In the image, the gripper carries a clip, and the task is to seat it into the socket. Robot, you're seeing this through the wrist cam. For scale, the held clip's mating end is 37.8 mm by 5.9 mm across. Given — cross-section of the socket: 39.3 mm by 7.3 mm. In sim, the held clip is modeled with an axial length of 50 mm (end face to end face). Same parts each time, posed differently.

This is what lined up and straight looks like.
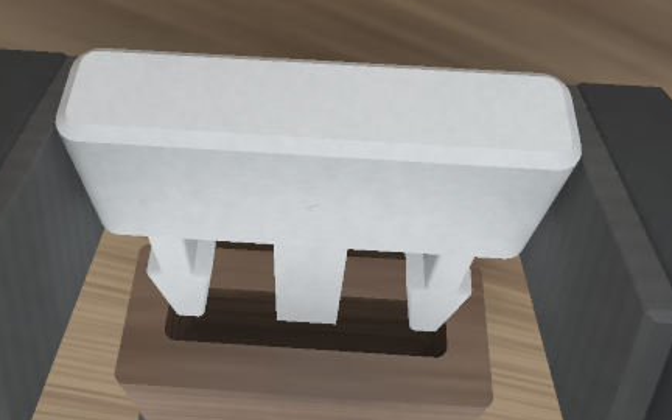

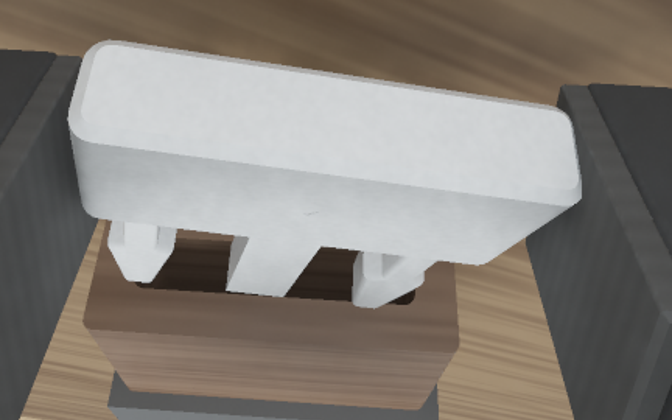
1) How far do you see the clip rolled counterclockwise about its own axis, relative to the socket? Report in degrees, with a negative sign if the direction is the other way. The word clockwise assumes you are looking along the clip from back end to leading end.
0

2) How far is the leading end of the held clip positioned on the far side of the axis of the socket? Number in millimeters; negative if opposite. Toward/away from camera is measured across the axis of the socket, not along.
-1.9
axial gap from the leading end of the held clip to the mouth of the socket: 5.6 mm

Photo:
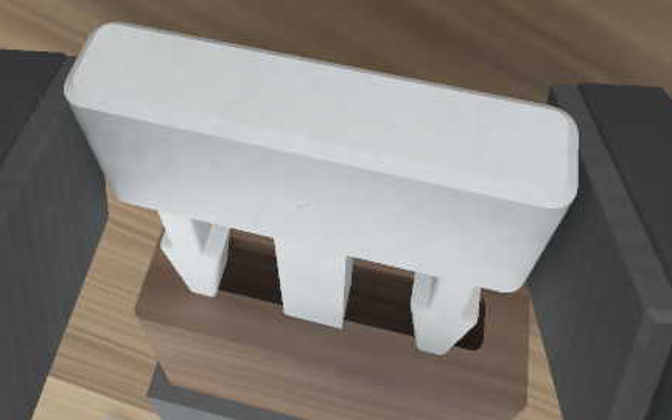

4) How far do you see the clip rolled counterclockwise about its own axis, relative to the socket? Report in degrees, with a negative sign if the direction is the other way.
-1

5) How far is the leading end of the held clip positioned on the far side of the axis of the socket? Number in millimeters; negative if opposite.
-1.9
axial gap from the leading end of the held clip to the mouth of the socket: 0.8 mm

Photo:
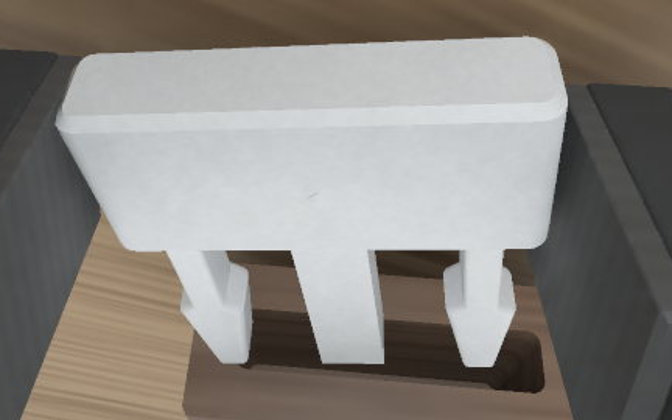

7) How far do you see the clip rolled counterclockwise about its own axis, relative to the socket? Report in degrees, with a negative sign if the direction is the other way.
1

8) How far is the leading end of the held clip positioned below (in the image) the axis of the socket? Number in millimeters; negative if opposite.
-0.3
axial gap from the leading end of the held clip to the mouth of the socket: 3.1 mm

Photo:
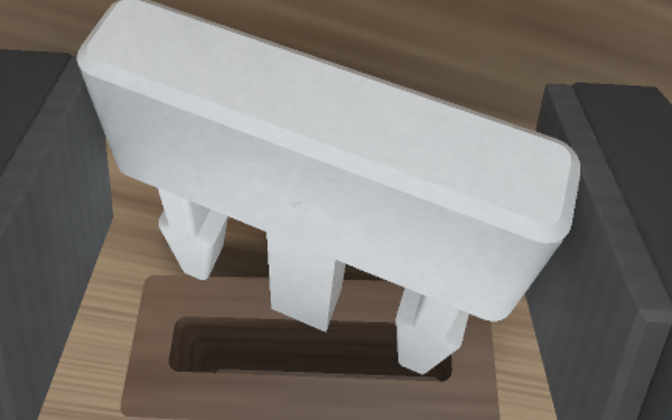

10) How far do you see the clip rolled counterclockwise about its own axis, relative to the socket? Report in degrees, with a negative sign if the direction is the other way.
-18

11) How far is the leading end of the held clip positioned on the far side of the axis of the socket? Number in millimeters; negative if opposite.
2.5
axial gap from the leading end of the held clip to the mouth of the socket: 10.9 mm

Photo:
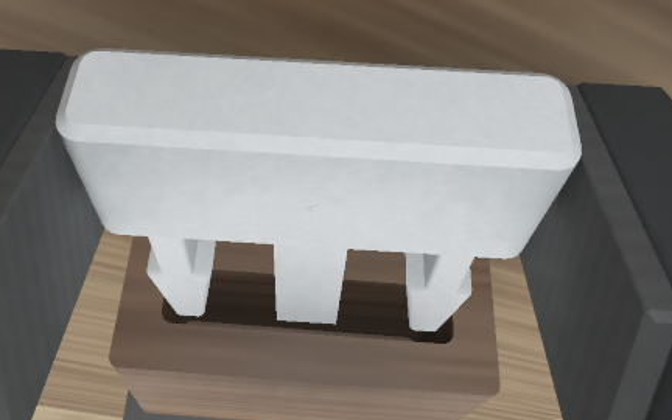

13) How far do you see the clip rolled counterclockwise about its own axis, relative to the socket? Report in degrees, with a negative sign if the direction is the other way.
0

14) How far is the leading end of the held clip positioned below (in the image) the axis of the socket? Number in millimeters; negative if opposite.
0.4

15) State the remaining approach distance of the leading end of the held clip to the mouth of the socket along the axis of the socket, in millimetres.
Can't tell exactly from nearly end-on: roughly 0 to 7 mm. A side view would settle it.

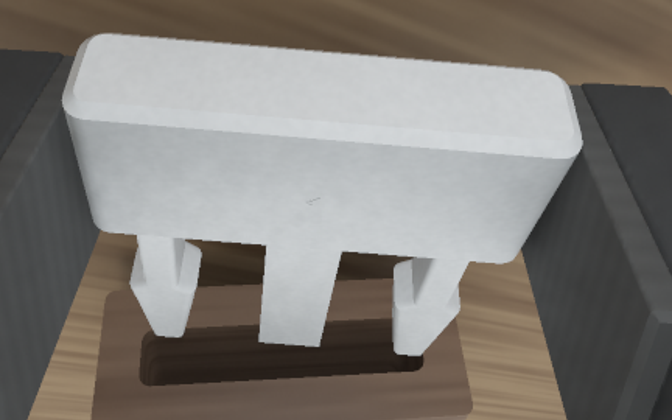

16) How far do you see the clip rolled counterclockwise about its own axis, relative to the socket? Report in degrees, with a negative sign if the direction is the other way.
-7

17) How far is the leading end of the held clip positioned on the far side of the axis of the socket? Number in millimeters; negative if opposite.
-0.4
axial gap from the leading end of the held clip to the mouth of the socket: 11.8 mm

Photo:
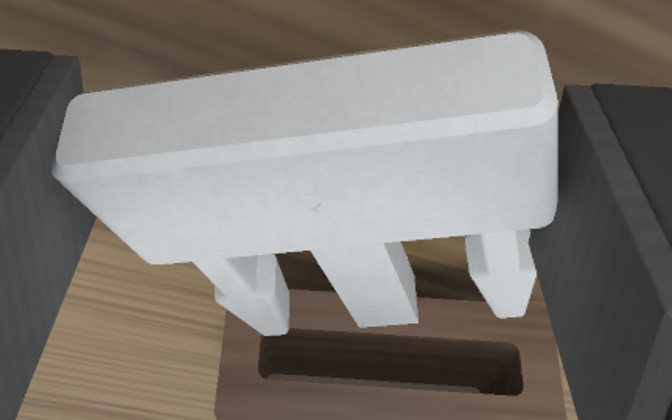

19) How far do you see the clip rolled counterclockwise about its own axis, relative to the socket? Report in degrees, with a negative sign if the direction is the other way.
3

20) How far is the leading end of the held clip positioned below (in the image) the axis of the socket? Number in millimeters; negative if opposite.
-1.8

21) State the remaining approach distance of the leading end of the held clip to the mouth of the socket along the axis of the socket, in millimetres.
Can't tell exactly from nearly end-on: roughly 12 to 25 mm. A side view would settle it.
